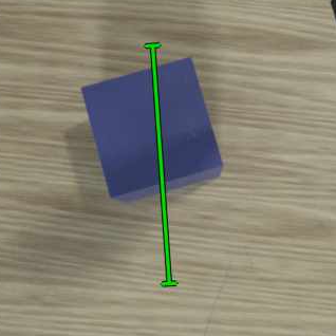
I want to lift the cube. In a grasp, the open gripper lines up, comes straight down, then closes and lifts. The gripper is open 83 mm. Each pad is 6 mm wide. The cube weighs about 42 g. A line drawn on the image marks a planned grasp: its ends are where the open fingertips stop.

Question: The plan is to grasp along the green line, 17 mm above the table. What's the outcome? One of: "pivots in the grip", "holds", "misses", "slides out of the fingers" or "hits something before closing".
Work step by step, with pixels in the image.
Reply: Open fingertips: [152, 45] and [169, 283]
Way in: clear.
The fingers overlap it by 19 mm from their tips.
Width at the pads: 37 mm
Once gripped, the pads press on it about 5° from head-on.
Weight: about 42 g
Center of mass: [156, 135], 1 mm horizontally from the middle of where it's gripped
The pads can hold that.
Answer: holds
